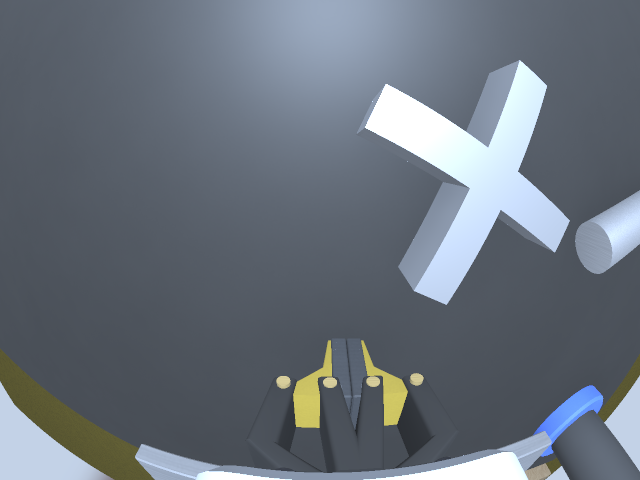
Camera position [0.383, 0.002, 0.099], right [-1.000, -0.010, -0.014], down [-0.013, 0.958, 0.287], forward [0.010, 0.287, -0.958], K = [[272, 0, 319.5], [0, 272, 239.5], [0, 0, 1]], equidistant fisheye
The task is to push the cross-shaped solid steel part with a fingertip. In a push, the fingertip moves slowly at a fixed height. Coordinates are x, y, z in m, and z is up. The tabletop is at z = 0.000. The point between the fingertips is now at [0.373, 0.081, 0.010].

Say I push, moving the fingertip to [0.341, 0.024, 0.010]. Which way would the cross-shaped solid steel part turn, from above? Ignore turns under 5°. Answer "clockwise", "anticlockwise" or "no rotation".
no rotation

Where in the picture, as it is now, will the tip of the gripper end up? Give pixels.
[439, 228]

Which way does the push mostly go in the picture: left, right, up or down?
up
